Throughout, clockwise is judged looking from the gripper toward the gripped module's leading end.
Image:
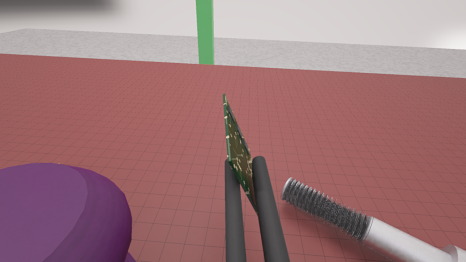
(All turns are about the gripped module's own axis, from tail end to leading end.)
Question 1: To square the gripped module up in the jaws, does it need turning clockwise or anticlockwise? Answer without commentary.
clockwise
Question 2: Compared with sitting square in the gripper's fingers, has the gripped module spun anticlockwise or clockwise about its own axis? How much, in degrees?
anticlockwise, 18°
